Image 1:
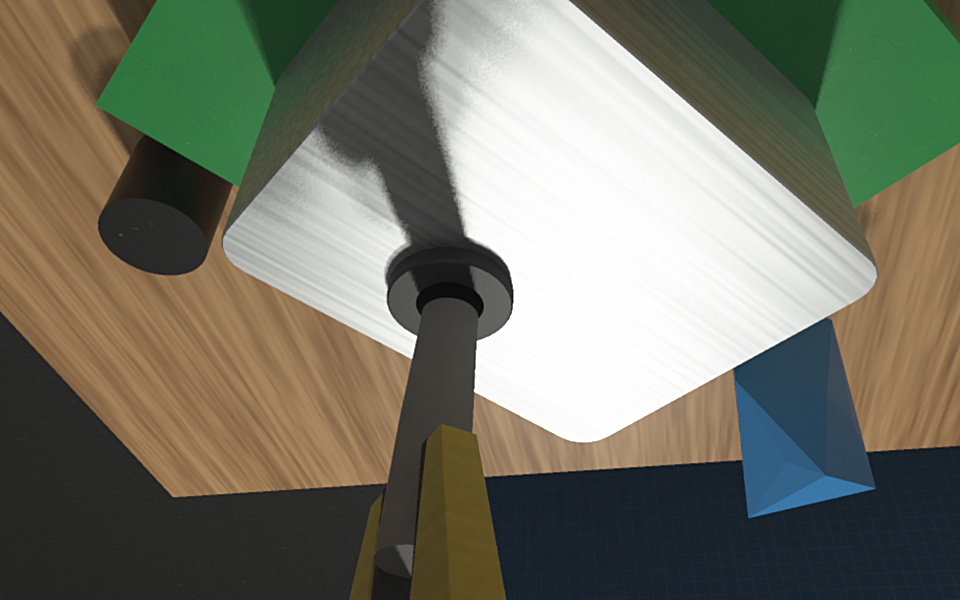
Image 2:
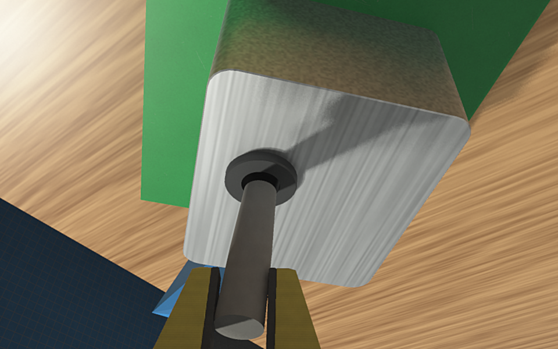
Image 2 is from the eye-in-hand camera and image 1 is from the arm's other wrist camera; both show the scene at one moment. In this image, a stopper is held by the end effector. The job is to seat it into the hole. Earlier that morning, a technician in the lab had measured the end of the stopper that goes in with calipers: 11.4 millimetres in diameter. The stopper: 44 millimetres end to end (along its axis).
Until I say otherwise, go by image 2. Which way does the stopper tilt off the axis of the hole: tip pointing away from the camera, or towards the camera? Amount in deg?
Away, 0.9°
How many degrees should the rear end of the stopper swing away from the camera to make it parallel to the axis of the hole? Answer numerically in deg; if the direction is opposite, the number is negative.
0.9
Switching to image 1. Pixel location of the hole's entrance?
(449, 305)
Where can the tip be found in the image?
(450, 316)
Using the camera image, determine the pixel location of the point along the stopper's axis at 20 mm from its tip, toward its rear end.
(437, 415)
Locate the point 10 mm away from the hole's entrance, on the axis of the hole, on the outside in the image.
(446, 350)
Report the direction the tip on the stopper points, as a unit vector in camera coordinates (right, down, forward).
[0.07, -0.76, 0.65]
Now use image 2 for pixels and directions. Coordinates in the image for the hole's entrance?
(260, 185)
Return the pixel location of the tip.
(260, 191)
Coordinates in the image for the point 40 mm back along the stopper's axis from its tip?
(240, 313)
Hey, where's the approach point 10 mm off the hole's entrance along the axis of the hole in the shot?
(258, 211)
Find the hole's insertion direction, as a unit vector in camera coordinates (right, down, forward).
[0.04, -0.72, 0.70]
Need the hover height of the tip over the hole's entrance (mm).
2 mm
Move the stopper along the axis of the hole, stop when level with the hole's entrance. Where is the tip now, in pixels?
(260, 185)
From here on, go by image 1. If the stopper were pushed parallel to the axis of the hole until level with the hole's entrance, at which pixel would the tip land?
(451, 305)
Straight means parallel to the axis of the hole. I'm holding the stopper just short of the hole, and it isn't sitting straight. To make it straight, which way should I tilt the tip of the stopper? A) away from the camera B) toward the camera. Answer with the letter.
A
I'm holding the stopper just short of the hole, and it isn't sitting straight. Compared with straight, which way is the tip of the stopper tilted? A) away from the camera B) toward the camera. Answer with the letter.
B
